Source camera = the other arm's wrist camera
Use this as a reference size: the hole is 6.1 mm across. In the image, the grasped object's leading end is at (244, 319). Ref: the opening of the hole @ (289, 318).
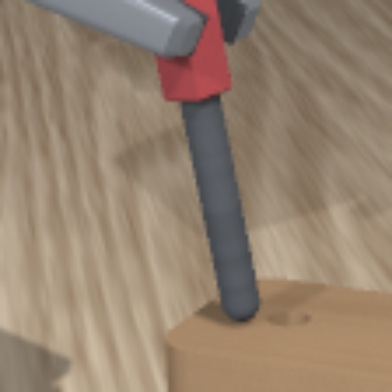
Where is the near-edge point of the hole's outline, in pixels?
(289, 326)
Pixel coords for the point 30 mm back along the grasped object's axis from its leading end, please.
(205, 124)
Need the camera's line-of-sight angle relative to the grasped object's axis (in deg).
63°
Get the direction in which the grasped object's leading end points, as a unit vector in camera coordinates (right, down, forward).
[0.15, 0.90, 0.42]
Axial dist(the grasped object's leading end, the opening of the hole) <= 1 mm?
Yes
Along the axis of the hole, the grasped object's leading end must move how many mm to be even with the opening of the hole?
0.7 mm
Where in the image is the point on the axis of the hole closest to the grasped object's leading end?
(289, 314)
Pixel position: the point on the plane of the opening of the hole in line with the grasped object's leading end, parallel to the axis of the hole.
(244, 323)
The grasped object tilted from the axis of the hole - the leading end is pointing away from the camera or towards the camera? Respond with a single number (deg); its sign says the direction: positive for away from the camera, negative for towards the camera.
6
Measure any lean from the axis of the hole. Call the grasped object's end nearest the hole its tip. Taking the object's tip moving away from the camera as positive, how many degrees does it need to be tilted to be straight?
-6°
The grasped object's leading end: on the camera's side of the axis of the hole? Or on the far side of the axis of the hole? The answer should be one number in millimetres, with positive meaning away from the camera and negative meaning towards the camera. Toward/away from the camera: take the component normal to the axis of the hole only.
-1.4
